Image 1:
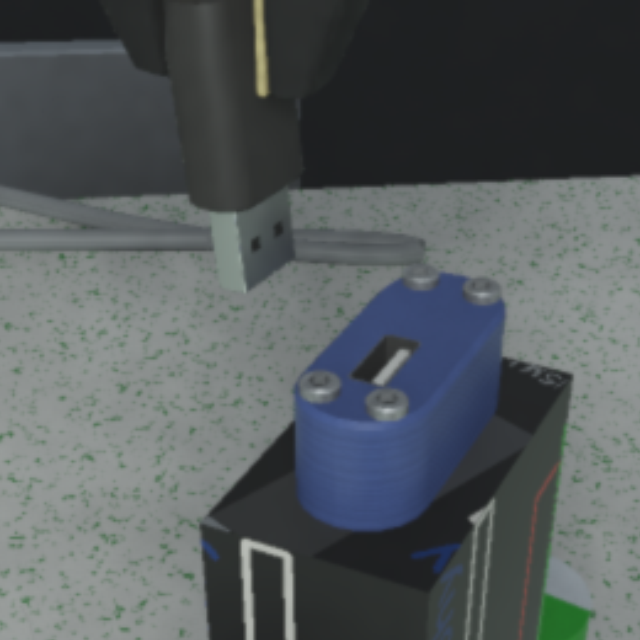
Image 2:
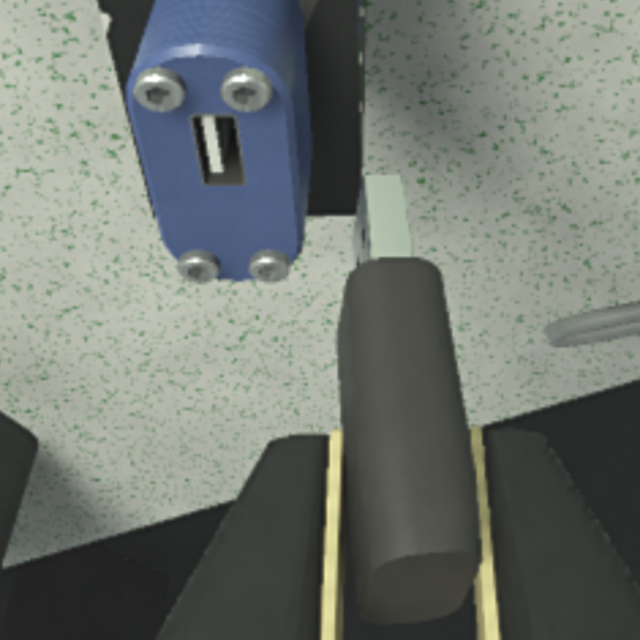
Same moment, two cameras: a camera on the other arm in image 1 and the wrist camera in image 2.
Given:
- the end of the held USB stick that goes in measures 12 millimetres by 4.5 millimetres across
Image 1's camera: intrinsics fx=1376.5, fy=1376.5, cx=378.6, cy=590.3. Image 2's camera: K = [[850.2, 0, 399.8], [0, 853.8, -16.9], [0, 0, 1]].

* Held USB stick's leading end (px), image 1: [258, 273]
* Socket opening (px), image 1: [385, 359]
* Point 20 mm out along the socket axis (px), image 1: [389, 223]
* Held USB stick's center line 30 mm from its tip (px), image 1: [229, 47]
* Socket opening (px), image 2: [219, 151]
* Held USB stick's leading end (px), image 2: [376, 207]
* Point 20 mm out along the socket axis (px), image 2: [189, 300]
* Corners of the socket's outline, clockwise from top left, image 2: [191, 115], [234, 115], [244, 184], [204, 184]
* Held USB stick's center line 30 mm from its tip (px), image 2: [408, 492]
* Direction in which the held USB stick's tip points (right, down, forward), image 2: [-0.11, -0.61, 0.78]
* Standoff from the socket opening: 8.6 mm
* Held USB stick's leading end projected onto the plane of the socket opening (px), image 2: [376, 149]
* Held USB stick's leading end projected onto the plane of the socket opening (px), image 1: [260, 329]

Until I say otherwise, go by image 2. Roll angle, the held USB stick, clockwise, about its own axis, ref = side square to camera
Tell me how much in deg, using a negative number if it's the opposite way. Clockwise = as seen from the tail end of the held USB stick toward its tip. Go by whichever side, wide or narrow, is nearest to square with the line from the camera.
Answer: 11.2

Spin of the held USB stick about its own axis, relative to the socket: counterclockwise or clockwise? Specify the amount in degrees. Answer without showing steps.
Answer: Clockwise, 7.3°

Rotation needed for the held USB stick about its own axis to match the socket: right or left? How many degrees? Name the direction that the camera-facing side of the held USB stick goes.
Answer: Left, 7.3°

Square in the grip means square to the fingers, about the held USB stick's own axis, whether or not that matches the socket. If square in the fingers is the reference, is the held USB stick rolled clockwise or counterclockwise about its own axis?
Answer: Clockwise

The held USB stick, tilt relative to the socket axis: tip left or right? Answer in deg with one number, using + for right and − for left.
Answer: -5.6

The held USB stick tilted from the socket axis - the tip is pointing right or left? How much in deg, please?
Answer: Left, 5.6°

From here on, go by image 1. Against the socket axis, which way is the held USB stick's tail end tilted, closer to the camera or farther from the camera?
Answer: Farther

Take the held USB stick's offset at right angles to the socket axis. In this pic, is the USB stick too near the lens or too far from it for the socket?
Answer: Too far

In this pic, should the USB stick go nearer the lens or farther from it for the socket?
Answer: Nearer
